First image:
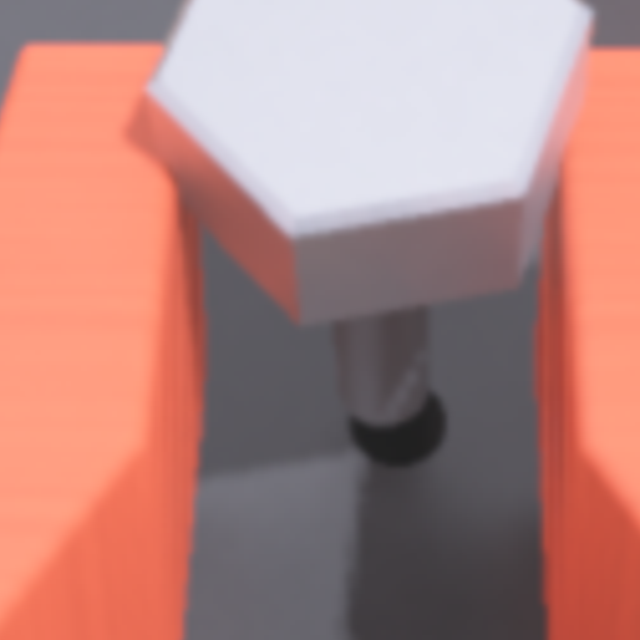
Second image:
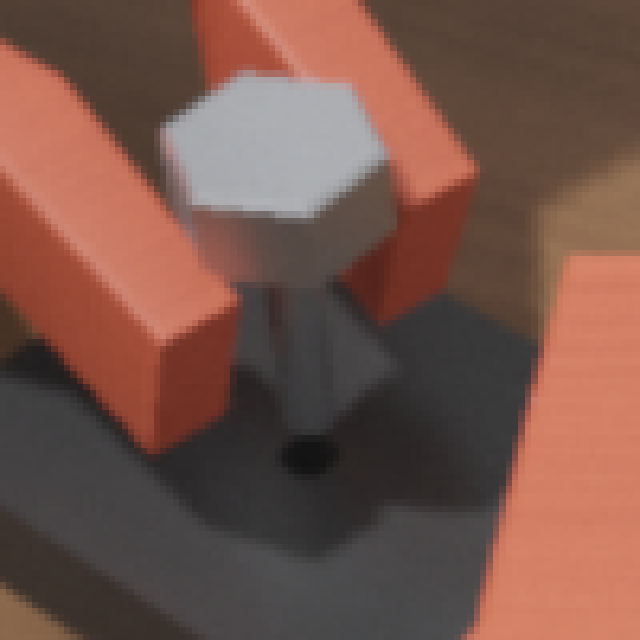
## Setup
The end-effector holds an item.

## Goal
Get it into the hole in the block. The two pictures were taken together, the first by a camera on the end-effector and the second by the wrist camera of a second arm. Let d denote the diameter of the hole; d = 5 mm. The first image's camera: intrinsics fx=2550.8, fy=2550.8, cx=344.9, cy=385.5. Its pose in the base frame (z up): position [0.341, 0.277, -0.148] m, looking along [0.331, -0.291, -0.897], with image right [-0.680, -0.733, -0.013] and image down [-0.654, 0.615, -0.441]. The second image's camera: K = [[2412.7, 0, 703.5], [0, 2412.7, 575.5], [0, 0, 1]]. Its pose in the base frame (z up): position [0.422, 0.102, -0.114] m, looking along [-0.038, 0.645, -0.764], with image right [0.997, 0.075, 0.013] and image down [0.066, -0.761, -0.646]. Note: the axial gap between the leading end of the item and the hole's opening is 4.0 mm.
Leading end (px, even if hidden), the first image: [383, 386]
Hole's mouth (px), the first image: [398, 422]
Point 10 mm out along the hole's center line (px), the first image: [399, 330]
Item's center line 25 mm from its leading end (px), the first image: [372, 108]
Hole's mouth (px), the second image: [308, 455]
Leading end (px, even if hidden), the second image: [310, 418]
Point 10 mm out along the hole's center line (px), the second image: [295, 371]
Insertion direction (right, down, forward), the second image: [-0.01, 0.65, 0.76]
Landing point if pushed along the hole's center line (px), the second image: [315, 451]
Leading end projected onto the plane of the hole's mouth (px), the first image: [383, 422]
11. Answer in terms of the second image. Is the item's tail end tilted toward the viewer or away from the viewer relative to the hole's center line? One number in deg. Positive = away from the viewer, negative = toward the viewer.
0
